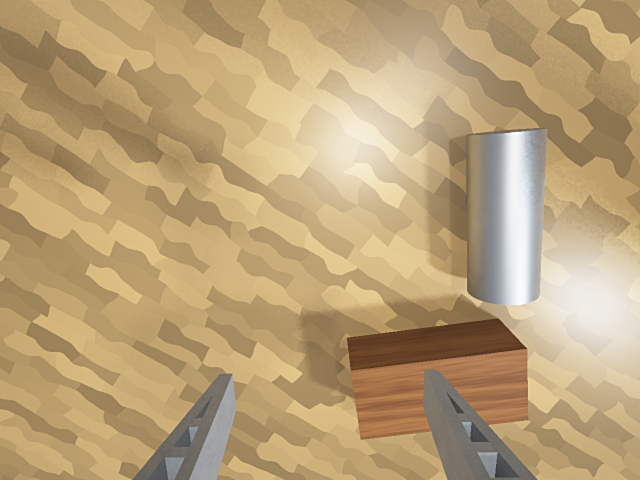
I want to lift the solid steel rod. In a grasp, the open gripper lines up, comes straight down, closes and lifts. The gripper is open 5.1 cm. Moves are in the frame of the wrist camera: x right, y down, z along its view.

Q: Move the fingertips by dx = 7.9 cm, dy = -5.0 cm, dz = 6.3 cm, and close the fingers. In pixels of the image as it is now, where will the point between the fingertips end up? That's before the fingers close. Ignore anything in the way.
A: (512, 217)

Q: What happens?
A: It slips out of the fingers as they lift.
